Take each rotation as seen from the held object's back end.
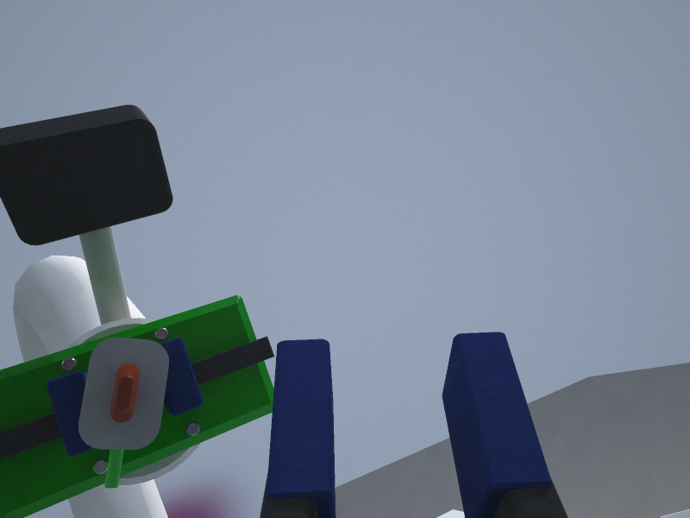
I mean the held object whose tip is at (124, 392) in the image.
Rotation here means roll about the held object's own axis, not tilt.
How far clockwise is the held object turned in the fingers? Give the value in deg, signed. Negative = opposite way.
-25.0

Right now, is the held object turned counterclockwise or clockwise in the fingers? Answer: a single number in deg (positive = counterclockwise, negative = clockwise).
25.0
